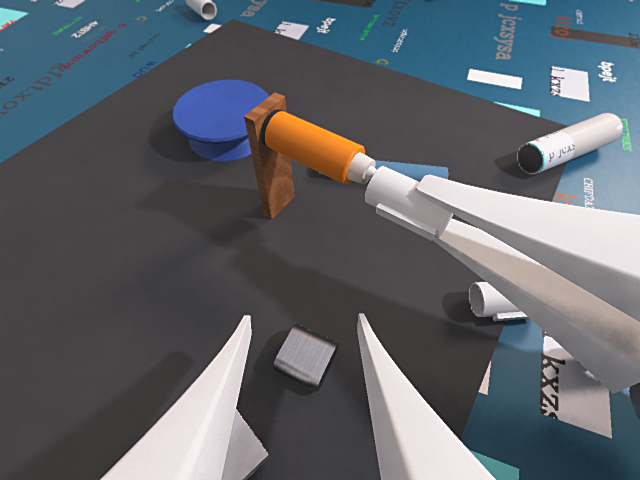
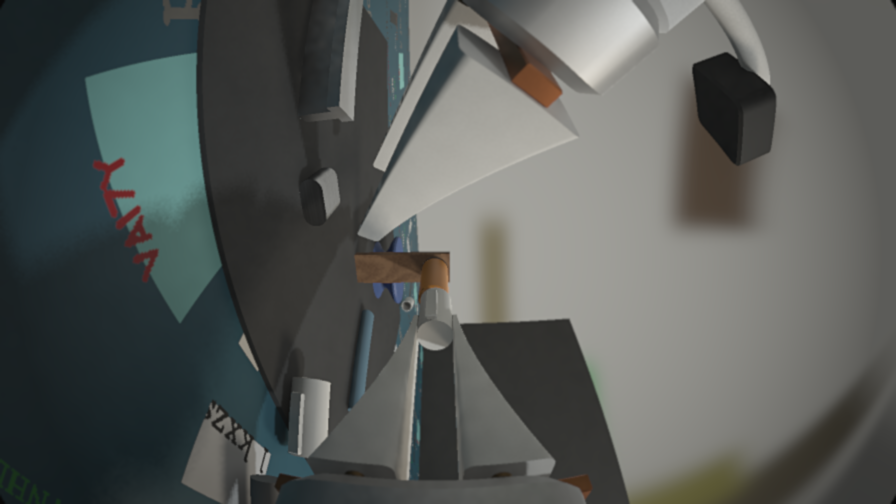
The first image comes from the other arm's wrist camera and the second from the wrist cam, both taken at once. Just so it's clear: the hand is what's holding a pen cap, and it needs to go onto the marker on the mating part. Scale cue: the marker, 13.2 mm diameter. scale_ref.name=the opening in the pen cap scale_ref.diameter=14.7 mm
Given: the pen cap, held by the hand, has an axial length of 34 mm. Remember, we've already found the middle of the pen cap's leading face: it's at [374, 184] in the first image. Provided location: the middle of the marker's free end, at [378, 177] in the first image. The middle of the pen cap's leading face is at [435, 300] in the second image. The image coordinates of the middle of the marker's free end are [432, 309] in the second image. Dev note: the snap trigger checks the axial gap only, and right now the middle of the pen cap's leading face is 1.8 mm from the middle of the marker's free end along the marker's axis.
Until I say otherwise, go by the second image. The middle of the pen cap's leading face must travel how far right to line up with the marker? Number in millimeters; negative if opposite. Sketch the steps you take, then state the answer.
Leading end at [435, 300], marker at [432, 309]
Gap along the axis ≈ 1.8 mm
Pushed straight on, it lands at [435, 299]
Its miss has a component of 2.6 px right
Scale that way ≈ 1.74 px/mm
Offset = 2.6 / 1.74 = 1.5 mm
So: -1.5

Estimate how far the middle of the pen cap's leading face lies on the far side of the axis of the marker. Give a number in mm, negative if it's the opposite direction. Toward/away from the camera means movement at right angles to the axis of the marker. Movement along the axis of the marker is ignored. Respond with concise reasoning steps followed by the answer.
The second image: leading end at [435, 300], marker at [432, 309]
The first image: leading end at [374, 184], marker at [378, 177]
Let g be the gap along the axis, d the offset away from the second image's camera, and s the offset to the right in the second image
s ≈ 1.5 mm
In the second image it looks -4.9 mm out along the axis: 0.51 g + 0.86 d - 0.01 s = -4.9
In the first image it looks 0.0 mm out along the axis: 0.96 g + 0.21 d - 0.2 s = 0.0
Solving: g = 1.8 mm, d = -6.7 mm
So: -6.7
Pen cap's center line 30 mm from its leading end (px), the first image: [439, 214]
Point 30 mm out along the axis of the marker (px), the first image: [440, 205]
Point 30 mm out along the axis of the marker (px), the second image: [431, 339]
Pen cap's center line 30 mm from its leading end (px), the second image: [435, 330]
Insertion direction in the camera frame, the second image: [-0.02, -0.34, 0.94]
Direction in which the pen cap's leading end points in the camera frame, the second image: [-0.03, -0.34, 0.94]
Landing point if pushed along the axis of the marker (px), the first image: [371, 182]
